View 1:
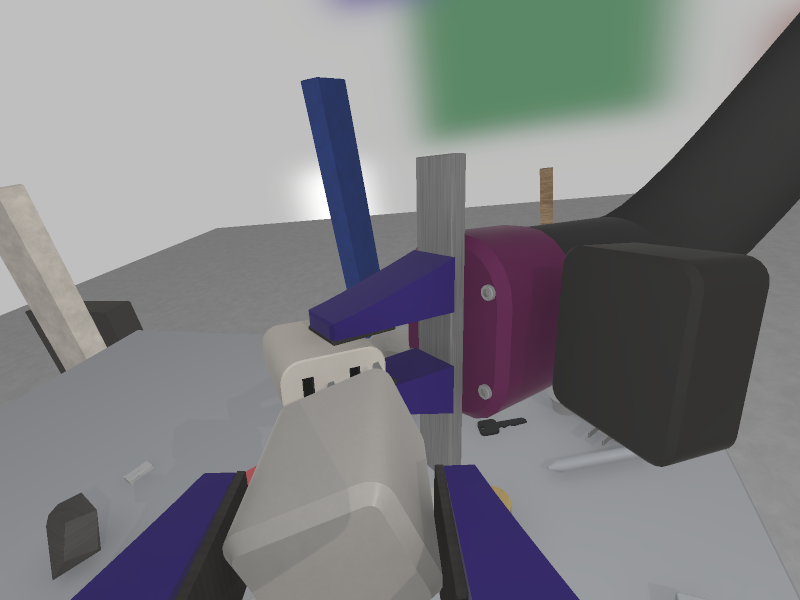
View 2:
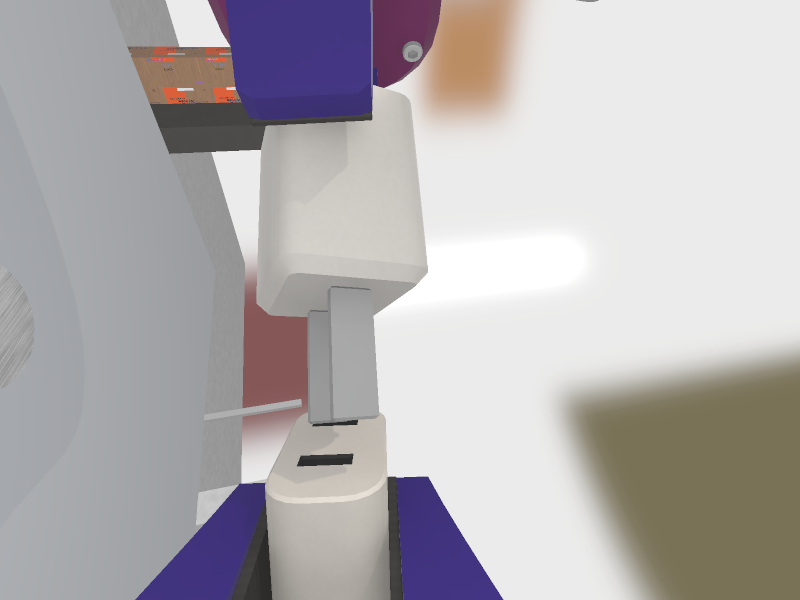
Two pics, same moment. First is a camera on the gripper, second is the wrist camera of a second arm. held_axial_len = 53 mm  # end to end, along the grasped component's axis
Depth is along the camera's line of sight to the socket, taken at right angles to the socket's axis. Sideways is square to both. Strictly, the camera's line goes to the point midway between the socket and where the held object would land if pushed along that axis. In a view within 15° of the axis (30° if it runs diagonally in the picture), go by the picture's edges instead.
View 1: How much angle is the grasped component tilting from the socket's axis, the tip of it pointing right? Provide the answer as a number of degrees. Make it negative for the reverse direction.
+22.2
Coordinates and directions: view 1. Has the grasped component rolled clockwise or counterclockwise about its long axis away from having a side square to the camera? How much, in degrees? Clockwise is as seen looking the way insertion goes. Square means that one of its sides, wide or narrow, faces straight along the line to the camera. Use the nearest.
32.7° counterclockwise
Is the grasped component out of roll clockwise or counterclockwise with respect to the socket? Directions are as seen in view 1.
Counterclockwise
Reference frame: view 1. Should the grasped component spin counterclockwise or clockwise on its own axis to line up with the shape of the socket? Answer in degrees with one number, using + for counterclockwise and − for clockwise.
-23.7
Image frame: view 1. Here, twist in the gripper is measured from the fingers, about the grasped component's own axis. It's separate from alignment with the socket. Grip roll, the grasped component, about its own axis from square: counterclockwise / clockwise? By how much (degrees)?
23.9° counterclockwise
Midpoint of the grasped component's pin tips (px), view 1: [358, 381]
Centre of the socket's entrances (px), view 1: [332, 385]
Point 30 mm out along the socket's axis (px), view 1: [378, 448]
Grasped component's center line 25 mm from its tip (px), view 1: [350, 445]
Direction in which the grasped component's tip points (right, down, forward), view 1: [-0.03, -0.30, 0.95]
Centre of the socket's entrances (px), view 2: [331, 439]
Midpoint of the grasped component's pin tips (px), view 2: [340, 421]
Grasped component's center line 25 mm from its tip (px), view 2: [336, 262]
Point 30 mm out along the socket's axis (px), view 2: [323, 250]
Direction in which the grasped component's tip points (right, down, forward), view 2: [0.07, 0.95, -0.30]
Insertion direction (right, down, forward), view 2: [0.02, 0.99, 0.12]
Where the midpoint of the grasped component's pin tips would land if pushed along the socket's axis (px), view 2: [342, 455]
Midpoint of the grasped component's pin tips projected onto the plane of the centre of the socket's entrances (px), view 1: [351, 373]
